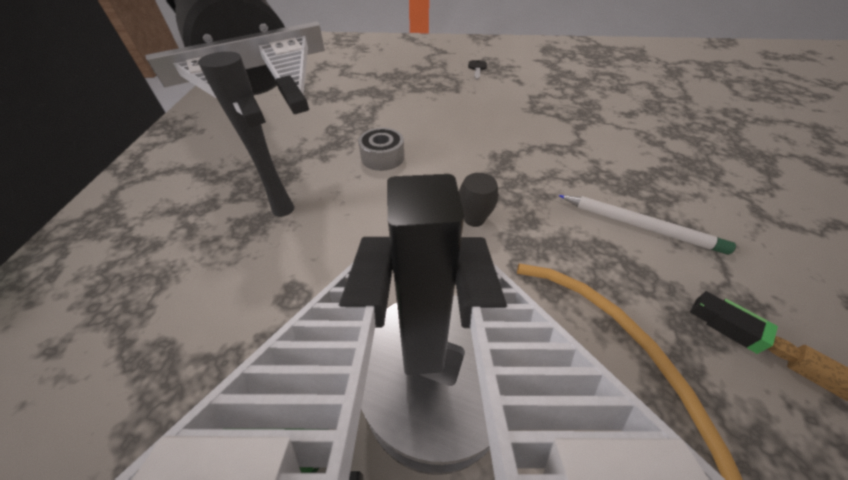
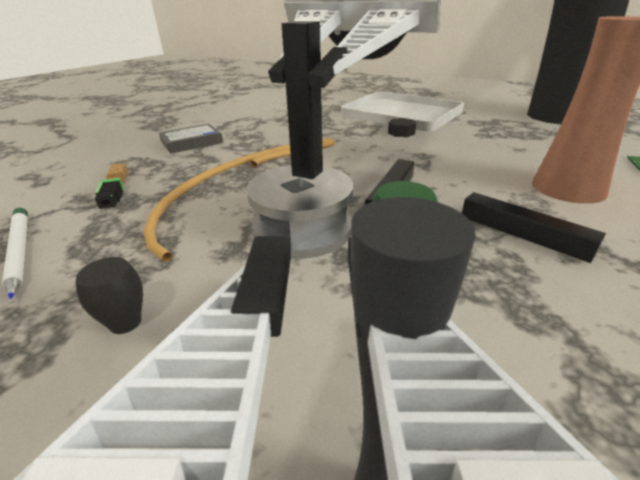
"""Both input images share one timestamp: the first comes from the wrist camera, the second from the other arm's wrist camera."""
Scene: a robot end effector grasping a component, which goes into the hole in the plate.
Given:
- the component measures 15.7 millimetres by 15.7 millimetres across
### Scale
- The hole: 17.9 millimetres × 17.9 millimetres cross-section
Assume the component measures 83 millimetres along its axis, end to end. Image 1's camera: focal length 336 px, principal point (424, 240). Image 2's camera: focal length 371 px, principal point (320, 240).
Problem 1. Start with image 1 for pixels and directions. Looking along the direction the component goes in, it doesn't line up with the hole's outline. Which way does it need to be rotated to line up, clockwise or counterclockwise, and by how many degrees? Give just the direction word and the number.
clockwise 25
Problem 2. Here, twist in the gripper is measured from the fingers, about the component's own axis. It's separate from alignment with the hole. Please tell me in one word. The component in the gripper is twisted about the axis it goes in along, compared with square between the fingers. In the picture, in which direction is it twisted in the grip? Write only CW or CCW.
CCW
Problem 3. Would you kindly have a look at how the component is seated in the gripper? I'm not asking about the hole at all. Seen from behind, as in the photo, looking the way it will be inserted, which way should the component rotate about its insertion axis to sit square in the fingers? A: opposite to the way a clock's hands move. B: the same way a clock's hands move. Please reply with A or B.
B
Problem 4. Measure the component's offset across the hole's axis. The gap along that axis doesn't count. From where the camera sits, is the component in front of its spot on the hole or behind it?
in front
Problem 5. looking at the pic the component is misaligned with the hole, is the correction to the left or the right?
to the right
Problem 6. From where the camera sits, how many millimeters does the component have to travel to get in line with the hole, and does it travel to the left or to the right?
7.5 mm, to the right
